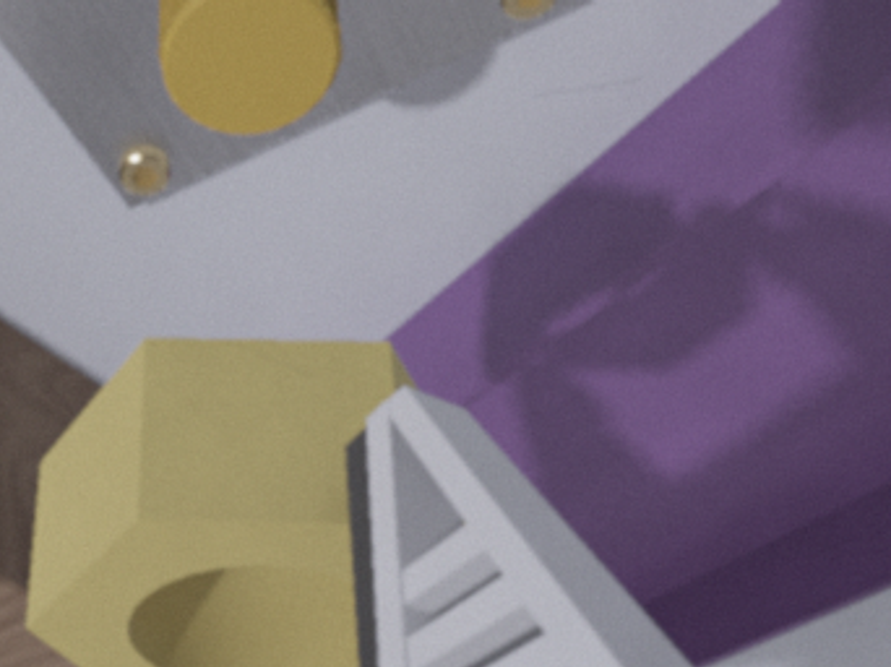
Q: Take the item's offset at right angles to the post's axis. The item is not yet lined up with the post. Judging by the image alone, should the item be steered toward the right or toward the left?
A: Toward the right
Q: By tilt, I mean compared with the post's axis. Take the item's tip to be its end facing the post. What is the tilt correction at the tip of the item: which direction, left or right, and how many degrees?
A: Left, 1.8°
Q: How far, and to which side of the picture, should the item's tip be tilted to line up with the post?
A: 1.8° to the left
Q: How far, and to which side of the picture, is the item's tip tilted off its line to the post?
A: 1.8° to the right
